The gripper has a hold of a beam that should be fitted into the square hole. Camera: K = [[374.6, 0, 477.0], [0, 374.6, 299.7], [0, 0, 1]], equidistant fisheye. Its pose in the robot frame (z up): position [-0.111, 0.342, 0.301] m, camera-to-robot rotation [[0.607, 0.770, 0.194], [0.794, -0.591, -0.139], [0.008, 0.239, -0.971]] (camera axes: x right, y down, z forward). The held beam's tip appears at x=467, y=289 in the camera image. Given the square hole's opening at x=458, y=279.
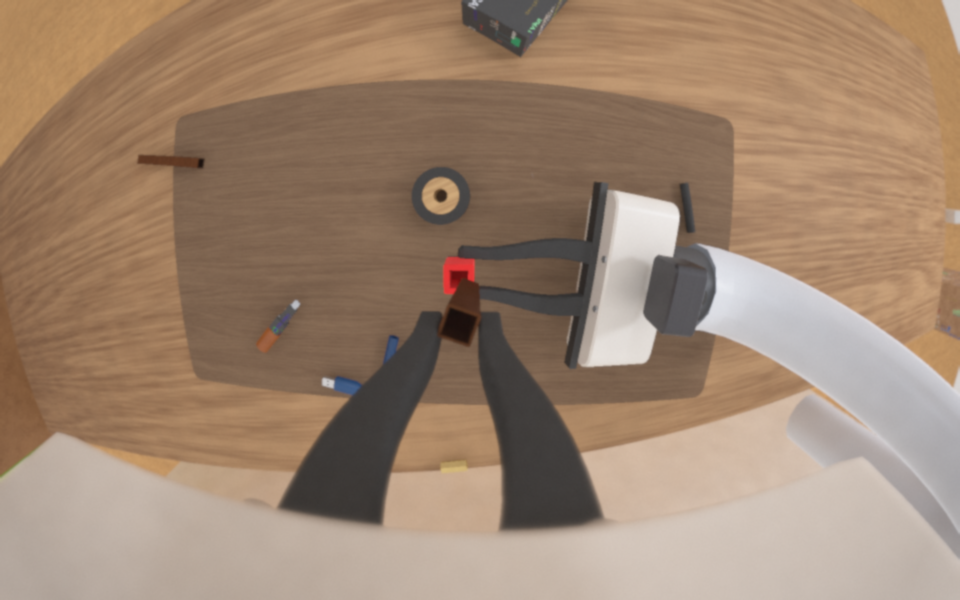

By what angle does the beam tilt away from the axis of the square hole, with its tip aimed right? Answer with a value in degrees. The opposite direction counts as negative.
1
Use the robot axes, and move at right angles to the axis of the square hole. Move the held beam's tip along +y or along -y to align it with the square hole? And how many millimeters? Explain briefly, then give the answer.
Move right ≈ -5.7 mm, along [0.71, 0.70, 0.00]
Move to the far side ≈ -1.8 mm, along [0.70, -0.71, -0.07]
y: -5.7 × 0.7 + -1.8 × -0.71 = -2.7 mm
So: 2.7 mm -y
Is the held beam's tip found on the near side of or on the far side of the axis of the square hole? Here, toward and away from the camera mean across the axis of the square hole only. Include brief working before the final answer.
Tip at x=467, y=289, square hole at x=458, y=279
Gap along the axis ≈ 10.6 mm
Pushed straight in, it lands at x=468, y=283
Its miss has a component of 3.0 px to the far side
Scale that way ≈ 1.69 px/mm
Offset = 3.0 / 1.69 = 1.8 mm
So: Far side
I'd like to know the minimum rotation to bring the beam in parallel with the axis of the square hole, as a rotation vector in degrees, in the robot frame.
[6, 8, 0]
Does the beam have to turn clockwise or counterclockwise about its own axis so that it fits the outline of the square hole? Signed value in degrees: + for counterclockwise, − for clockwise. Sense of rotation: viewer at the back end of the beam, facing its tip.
19
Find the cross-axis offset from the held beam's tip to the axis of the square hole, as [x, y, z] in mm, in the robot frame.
[-5.3, -2.7, 0.1]
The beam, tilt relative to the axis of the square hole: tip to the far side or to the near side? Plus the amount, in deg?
10 degrees to the far side
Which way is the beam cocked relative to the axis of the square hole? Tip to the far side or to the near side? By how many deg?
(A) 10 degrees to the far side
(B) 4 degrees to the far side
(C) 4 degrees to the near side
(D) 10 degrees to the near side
A
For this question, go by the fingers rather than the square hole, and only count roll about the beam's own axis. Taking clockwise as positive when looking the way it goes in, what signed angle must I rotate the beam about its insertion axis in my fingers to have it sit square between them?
-19°
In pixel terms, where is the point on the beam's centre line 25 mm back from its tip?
x=466, y=294
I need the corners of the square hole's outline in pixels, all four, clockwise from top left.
x=449, y=270, x=468, y=270, x=468, y=288, x=449, y=288
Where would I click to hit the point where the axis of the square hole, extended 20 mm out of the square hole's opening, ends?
x=456, y=289
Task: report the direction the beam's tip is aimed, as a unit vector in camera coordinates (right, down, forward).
[0.00, -0.13, 0.99]
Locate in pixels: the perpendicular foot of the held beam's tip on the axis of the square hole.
x=457, y=284
